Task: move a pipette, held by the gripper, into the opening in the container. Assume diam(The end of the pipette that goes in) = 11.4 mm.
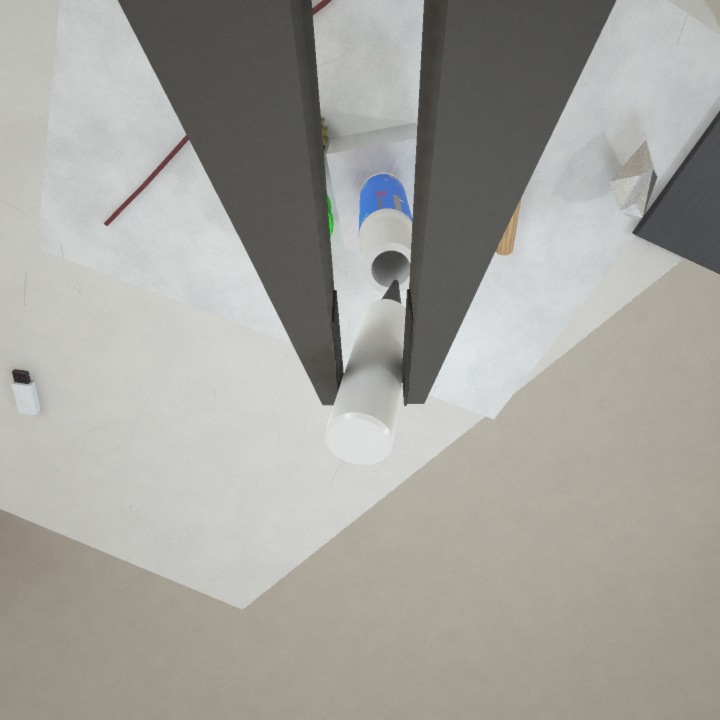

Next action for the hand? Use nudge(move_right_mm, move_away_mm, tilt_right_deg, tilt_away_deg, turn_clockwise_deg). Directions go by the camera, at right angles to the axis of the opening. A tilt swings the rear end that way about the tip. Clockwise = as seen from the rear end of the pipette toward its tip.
nudge(-1.4, -1.9, 8, 1, 0)

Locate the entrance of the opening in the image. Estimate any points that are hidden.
[390, 269]

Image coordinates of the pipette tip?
[395, 282]

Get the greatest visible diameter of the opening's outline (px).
39 px

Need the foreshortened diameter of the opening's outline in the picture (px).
37 px

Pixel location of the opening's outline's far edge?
[393, 287]

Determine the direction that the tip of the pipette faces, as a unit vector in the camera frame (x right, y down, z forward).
[0.14, -0.54, 0.83]

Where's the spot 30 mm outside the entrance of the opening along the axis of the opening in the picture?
[394, 301]

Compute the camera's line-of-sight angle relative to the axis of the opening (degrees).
22.7 deg

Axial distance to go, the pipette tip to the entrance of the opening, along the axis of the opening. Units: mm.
9.3 mm

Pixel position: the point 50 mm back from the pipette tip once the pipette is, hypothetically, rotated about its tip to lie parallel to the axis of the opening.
[404, 347]
